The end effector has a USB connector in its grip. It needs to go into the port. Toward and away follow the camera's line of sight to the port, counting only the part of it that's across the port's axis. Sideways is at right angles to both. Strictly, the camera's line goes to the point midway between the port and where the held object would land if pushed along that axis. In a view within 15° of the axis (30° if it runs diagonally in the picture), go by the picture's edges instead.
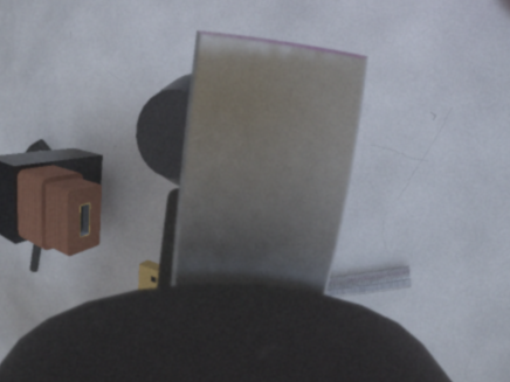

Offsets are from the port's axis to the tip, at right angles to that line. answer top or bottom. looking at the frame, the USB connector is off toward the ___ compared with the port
bottom
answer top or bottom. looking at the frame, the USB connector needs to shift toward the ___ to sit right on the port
top
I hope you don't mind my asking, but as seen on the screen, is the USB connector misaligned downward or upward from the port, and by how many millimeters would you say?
Downward, 11.3 mm
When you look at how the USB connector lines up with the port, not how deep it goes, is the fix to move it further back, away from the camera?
Yes
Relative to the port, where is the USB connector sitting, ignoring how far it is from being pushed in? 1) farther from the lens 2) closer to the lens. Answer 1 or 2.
2
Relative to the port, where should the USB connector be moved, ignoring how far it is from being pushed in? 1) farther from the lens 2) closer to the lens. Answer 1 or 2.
1
